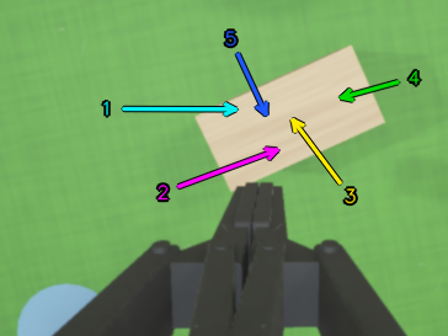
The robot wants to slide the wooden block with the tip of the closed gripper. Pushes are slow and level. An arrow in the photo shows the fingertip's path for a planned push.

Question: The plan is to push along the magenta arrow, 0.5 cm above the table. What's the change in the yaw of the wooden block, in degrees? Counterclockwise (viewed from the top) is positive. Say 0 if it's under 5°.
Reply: 29
